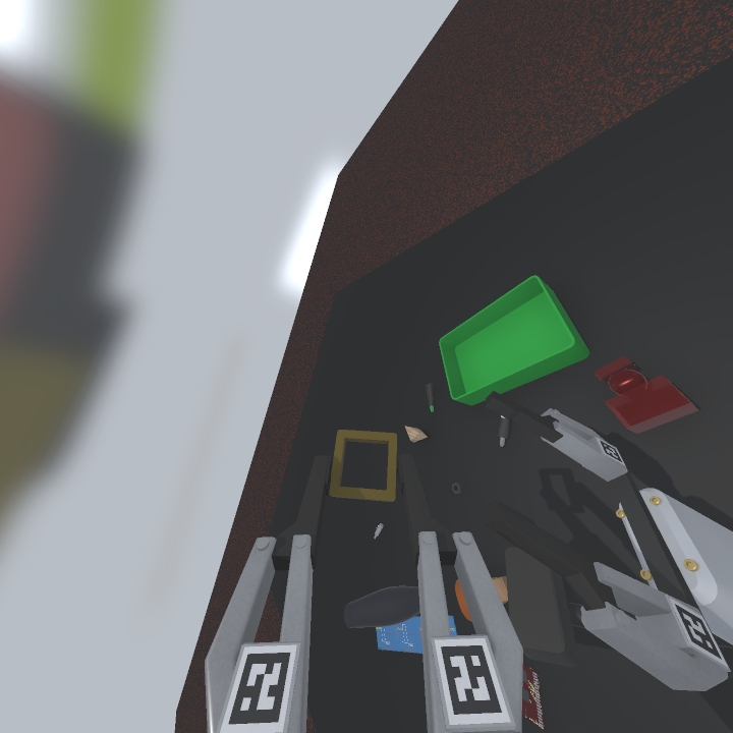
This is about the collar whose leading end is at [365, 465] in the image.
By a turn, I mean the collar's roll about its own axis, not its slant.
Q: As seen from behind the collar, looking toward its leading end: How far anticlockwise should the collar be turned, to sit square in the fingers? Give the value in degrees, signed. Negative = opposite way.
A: 6
